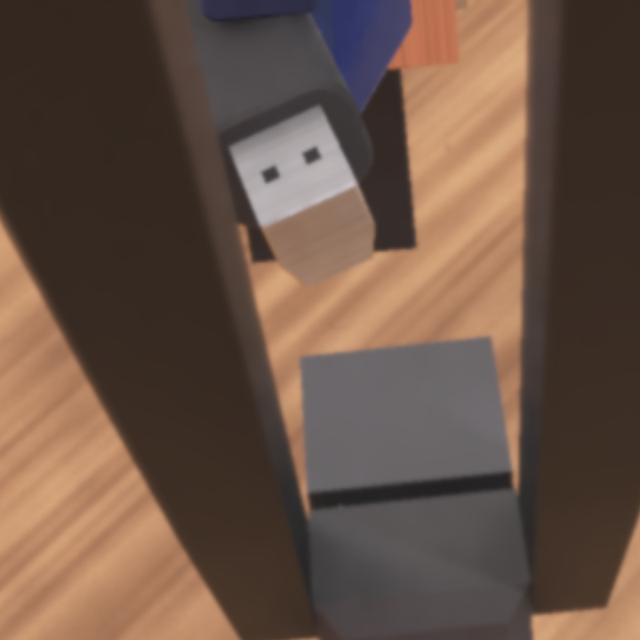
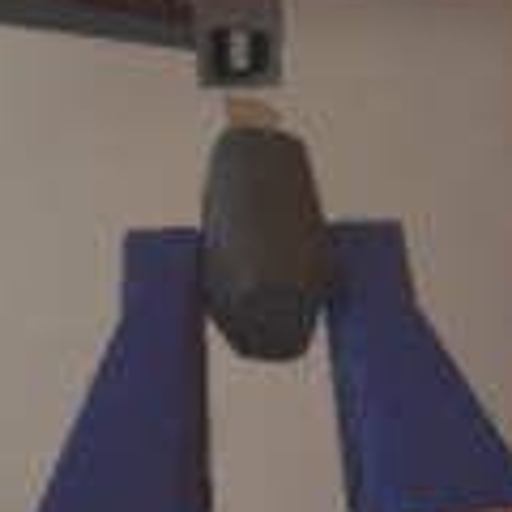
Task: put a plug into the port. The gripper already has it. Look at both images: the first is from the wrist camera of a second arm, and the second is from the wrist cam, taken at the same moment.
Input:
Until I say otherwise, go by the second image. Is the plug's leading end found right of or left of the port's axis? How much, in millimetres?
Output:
right, 0.2 mm
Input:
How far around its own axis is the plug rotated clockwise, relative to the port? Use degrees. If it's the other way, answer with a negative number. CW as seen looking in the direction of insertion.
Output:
14
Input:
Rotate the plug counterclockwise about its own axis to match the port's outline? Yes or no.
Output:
yes
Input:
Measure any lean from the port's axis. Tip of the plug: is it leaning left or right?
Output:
Left.
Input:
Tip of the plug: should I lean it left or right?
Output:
Right.
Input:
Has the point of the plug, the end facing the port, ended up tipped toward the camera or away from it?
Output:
Away from it
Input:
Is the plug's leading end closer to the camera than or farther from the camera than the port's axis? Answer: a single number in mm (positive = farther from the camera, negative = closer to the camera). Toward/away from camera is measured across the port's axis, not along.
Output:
-4.5
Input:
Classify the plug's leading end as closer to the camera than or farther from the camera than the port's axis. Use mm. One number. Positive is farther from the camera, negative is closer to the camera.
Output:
-4.5
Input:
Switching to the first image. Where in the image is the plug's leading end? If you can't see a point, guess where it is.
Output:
(325, 240)
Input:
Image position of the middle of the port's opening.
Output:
(402, 412)
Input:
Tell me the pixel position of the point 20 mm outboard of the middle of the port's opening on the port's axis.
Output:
(383, 236)
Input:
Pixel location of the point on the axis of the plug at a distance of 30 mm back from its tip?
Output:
(243, 53)
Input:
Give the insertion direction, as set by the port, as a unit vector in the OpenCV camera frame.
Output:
[0.07, 0.72, -0.69]
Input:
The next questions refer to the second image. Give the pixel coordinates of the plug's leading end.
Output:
(245, 125)
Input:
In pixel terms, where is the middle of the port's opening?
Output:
(239, 53)
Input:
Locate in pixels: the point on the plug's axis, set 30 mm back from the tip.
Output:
(268, 277)
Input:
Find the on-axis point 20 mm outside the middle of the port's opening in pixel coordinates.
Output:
(244, 149)
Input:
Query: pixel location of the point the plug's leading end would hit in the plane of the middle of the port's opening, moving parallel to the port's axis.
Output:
(239, 28)
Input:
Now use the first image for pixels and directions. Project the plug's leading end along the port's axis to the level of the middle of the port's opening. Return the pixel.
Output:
(337, 420)
